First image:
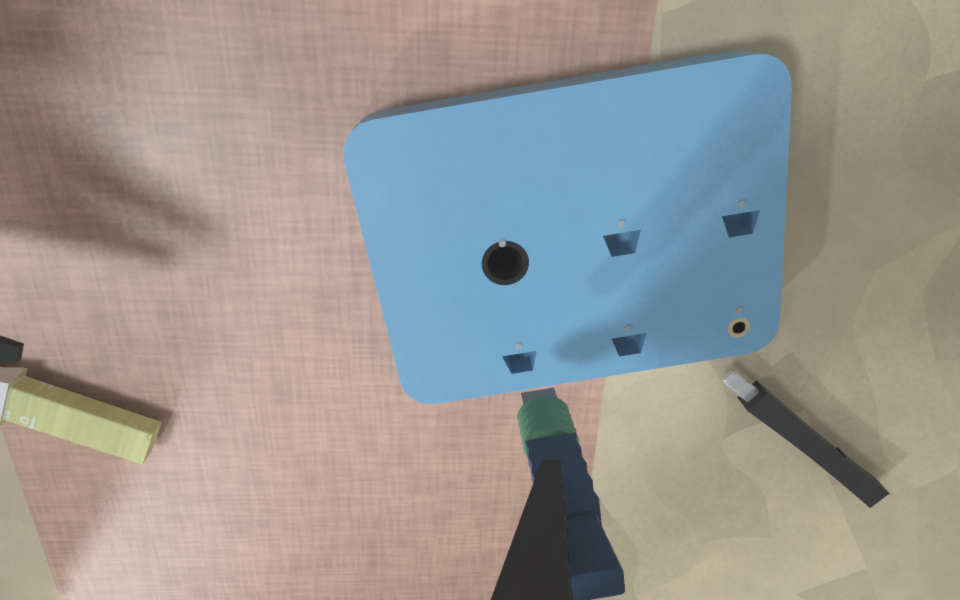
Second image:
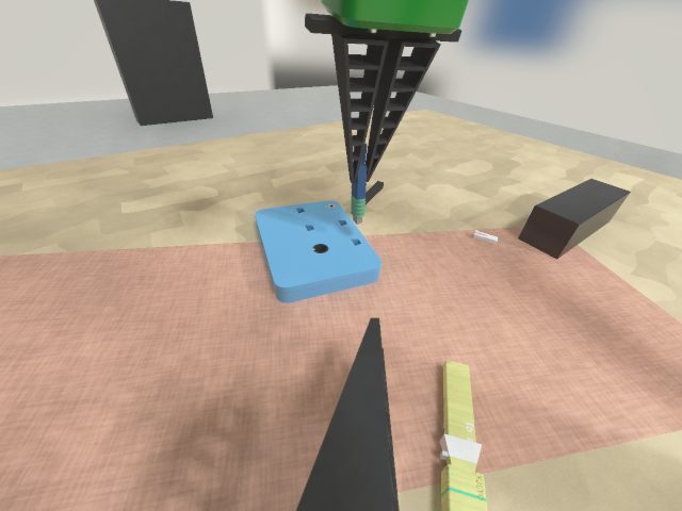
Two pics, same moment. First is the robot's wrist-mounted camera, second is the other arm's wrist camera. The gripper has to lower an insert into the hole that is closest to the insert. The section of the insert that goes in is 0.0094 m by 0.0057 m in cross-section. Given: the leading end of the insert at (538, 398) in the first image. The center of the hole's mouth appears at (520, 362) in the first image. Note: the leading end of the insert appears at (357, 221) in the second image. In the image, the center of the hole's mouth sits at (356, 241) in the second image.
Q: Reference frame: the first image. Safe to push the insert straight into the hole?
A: Not yet. Tilt the insert's tail end 3 degrees away from the camera, pivoting on its tip. Move the insert 3 mm left and 1 mm towards the camera. Then push it straight in.
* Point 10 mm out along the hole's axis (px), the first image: (524, 380)
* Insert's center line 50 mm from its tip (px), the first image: (572, 521)
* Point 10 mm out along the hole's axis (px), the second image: (357, 232)
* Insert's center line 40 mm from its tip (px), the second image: (358, 177)
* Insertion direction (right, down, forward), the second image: [-0.06, 0.79, 0.61]
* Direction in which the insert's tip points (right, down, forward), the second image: [0.00, 0.79, 0.61]
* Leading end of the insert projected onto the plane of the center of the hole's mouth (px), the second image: (355, 239)
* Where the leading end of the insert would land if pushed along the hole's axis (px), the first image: (530, 363)
